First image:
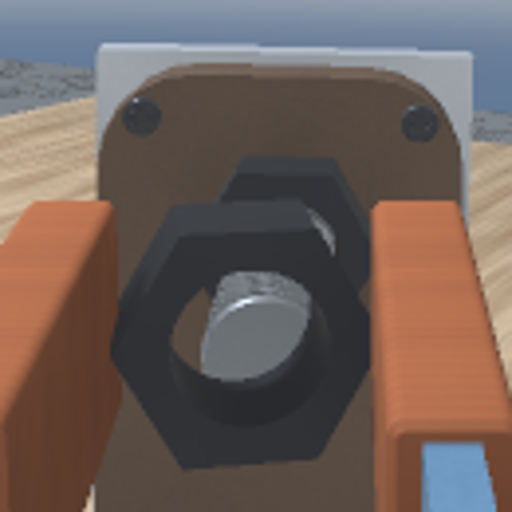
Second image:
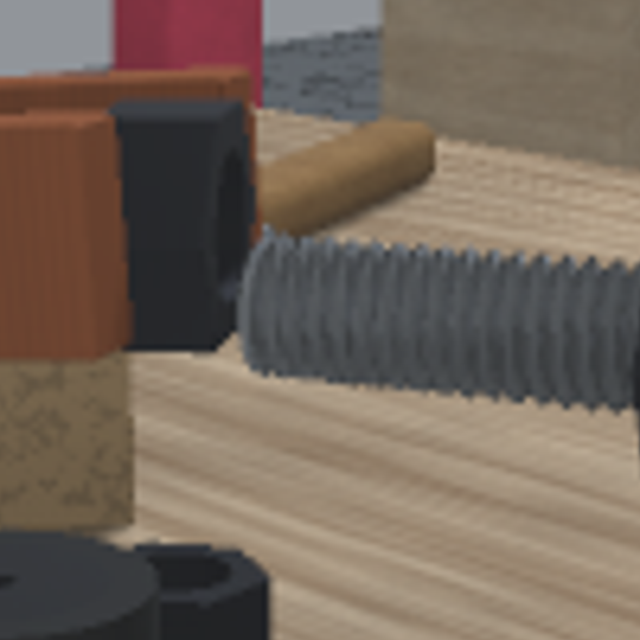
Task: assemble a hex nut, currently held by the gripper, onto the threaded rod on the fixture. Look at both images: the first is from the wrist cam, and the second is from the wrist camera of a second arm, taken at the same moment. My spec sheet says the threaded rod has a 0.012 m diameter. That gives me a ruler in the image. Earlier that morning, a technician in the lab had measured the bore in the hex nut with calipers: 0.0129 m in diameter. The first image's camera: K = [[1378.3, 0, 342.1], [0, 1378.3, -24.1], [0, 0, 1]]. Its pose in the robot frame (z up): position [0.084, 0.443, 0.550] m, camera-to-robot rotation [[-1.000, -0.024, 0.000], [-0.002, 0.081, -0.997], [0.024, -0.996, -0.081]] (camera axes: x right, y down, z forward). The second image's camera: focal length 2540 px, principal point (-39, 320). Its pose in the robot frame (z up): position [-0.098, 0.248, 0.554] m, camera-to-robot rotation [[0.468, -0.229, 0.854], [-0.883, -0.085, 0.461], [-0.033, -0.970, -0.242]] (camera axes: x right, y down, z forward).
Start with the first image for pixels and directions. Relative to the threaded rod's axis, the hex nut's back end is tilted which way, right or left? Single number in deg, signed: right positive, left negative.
11
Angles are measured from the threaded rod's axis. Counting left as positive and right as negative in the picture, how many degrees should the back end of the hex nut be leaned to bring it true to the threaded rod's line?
11°
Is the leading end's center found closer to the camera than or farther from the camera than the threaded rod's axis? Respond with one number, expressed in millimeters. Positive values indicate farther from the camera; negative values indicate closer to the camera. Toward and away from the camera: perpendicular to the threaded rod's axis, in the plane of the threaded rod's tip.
-5
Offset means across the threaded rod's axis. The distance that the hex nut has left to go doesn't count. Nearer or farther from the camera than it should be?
nearer
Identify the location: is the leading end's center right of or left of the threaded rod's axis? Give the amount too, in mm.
Left, 3 mm
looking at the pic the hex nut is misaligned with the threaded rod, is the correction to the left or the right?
to the right
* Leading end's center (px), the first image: (236, 308)
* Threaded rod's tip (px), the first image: (264, 359)
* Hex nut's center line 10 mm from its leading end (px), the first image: (250, 348)
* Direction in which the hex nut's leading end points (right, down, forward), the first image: [-0.18, -0.09, 0.98]
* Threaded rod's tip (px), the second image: (262, 304)
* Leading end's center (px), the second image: (231, 225)
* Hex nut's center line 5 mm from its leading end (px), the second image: (171, 223)
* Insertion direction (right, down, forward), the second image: [0.88, 0.09, -0.47]
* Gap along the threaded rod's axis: 4 mm
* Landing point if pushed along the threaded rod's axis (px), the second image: (273, 228)
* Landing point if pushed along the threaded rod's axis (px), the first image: (240, 295)
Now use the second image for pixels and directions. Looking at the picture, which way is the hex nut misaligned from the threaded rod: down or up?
Up
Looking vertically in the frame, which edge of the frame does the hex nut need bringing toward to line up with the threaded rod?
The bottom edge
